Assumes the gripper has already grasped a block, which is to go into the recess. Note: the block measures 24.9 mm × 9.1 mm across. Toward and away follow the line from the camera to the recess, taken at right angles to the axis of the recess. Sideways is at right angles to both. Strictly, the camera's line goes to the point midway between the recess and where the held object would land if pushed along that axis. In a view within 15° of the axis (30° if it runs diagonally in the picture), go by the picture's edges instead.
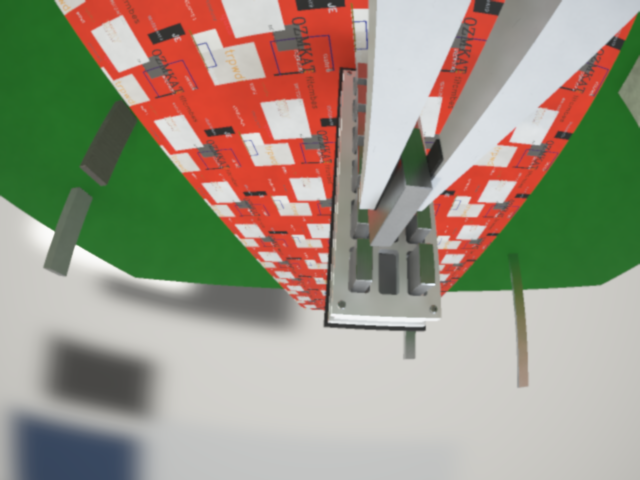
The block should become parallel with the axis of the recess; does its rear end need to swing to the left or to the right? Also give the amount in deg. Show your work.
Tip at [378, 220]
30 mm back along its center line: [399, 181]
If it were straight, that would be at [395, 180]
The difference has a component of 3.9 px to the right
At about 2.85 px/mm, that's 3.9 / 2.85 = 1.4 mm
Its rear end leans asin(1.4 / 30) = 3° that way, so its tip points to the left
Answer: 3° left
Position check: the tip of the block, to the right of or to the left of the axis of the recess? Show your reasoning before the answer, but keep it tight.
Tip at [378, 220], recess at [389, 271]
Gap along the axis ≈ 58.1 mm
Pushed straight in, it lands at [358, 264]
Its miss has a component of 29.6 px to the left
Scale that way ≈ 1.64 px/mm
Offset = 29.6 / 1.64 = 18.0 mm
Answer: left
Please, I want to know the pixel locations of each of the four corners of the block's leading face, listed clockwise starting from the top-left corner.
[366, 194], [386, 196], [390, 247], [369, 246]
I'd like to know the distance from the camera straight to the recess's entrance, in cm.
19.0 cm
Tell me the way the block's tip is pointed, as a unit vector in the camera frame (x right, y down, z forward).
[-0.08, 0.40, 0.91]
